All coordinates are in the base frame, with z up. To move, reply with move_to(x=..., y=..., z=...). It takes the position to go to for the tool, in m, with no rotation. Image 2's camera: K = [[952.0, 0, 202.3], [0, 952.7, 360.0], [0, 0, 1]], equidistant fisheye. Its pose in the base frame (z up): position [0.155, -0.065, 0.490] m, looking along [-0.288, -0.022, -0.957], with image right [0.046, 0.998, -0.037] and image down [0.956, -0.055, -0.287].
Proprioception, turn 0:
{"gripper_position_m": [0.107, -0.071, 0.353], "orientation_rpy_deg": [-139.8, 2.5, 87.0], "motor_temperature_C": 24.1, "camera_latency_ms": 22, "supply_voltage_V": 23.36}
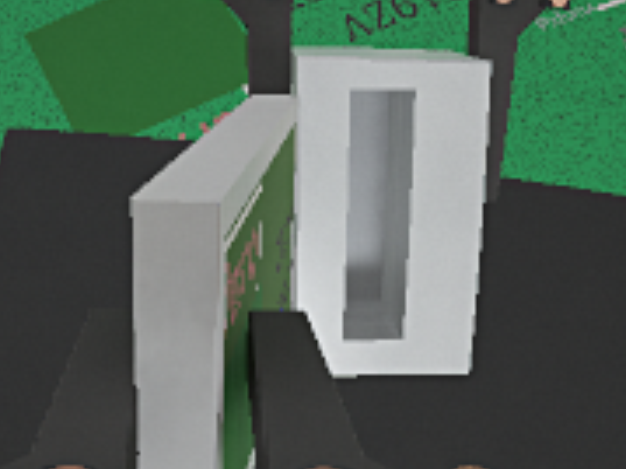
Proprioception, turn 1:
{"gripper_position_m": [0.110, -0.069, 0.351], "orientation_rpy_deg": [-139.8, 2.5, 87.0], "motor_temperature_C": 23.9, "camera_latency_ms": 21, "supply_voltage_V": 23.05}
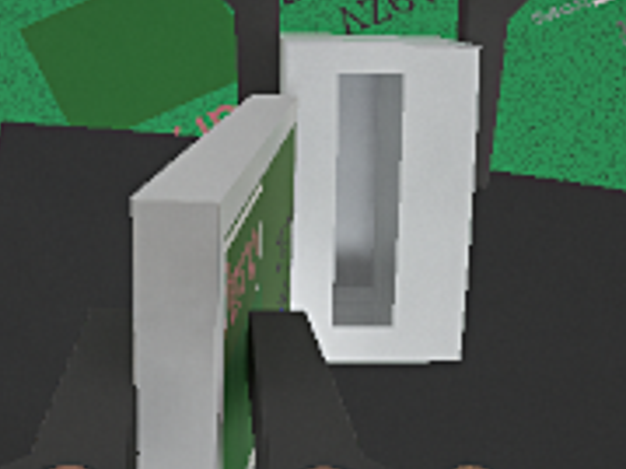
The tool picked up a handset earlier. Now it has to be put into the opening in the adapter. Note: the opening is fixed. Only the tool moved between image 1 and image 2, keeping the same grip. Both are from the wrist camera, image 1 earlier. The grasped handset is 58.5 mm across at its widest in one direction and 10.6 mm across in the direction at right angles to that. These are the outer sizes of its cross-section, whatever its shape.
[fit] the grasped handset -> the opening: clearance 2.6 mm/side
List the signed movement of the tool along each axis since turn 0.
[0.003, 0.002, -0.002]

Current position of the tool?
[0.110, -0.069, 0.351]
